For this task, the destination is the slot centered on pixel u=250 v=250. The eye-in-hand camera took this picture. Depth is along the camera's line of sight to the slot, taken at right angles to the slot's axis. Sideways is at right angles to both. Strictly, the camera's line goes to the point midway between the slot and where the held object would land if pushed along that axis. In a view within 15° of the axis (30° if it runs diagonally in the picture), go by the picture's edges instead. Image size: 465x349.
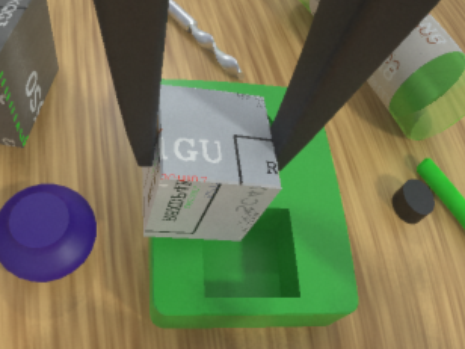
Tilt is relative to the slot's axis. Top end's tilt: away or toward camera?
away
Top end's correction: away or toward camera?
toward
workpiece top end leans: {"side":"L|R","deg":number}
{"side":"R","deg":4}
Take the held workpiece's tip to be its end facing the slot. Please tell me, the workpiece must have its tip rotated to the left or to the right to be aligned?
To the right.
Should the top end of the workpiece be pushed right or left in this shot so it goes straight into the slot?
Left.
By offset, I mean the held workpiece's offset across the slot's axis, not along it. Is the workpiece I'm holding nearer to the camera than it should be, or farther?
It's farther than it should be.
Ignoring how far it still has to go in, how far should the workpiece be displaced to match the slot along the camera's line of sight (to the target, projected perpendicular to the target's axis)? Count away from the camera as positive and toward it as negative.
-8.2 mm
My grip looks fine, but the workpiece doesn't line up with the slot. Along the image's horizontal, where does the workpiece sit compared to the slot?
To the left of it.
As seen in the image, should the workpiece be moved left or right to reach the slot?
Right
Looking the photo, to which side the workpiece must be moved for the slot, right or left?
Right
